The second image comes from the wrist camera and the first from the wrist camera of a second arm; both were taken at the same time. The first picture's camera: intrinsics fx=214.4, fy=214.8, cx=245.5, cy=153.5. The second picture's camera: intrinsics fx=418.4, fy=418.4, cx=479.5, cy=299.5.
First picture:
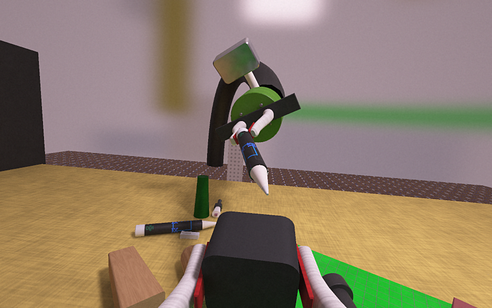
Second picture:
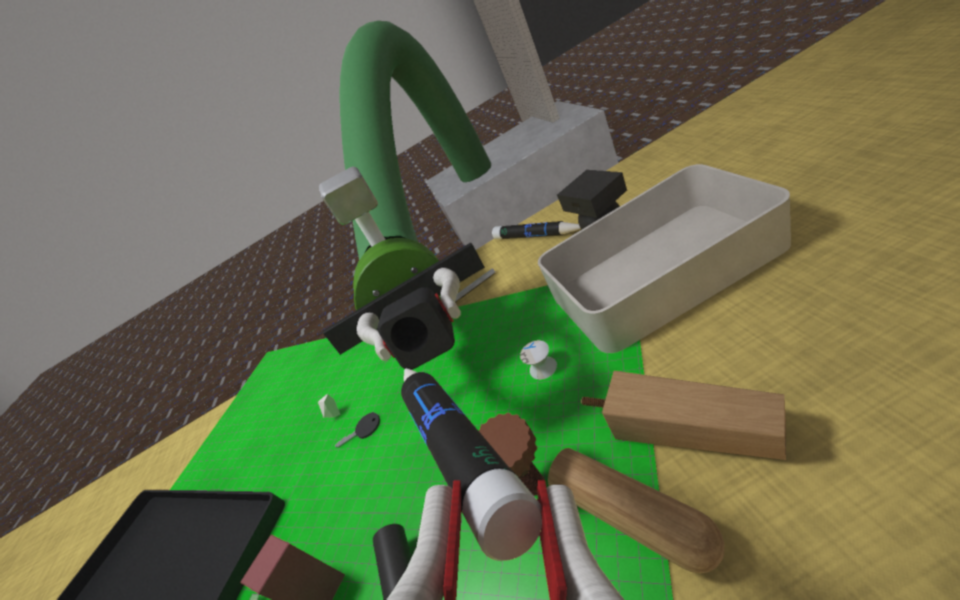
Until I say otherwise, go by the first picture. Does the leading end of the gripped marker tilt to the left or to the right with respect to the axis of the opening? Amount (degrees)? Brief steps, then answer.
Leading end at (267, 194)
50 mm back along its center line: (254, 162)
If it were straight, that would be at (269, 163)
The difference has a component of 15.2 px to the left
At about 1.09 px/mm, that's 15.2 / 1.09 = 13.9 mm
Its back end leans asin(13.9 / 50) = 16° that way, so its leading end points to the right
Final answer: right, 16 deg
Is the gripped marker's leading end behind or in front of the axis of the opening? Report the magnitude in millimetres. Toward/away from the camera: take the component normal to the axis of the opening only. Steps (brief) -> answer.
The first picture: leading end at (267, 194), opening at (261, 236)
The second picture: leading end at (406, 370), opening at (409, 334)
Let g be the gap along the axis, d the offset away from the first picture's camera, and s the offset to the right in the first picture
s ≈ 1.7 mm
In the first picture it looks 27.9 mm out along the axis: 0.71 g - 0.71 d + 0.01 s = 27.9
In the second picture it looks 18.4 mm out along the axis: 0.36 g + 0.74 d + 0.57 s = 18.4
Solving: g = 42.3 mm, d = 3.0 mm
Final answer: behind, 3.0 mm
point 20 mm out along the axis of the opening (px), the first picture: (263, 211)
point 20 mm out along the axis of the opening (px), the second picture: (408, 347)
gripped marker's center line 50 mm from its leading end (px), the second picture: (429, 405)
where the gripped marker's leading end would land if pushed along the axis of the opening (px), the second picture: (409, 339)
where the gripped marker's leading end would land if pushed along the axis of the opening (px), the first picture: (264, 240)
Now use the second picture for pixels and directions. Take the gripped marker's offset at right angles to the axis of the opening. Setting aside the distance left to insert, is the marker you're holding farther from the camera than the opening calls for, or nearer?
Farther
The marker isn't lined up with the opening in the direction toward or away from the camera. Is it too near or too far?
Too far
